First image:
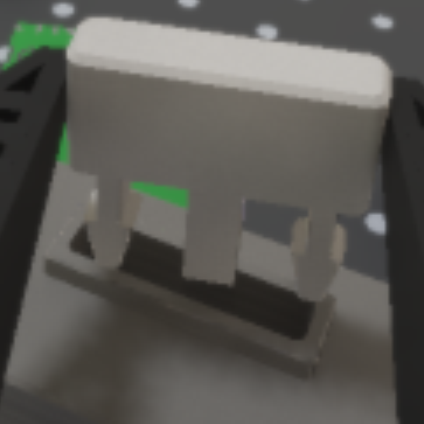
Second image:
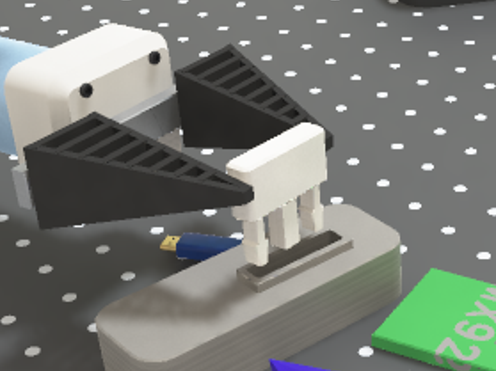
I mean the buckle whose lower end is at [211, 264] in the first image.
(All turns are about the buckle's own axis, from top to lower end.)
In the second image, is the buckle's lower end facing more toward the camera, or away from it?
away
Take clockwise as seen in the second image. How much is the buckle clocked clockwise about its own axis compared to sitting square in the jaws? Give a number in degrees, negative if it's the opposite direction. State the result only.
5
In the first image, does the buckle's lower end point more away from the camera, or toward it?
away
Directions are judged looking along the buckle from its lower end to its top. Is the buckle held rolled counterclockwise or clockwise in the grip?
counterclockwise
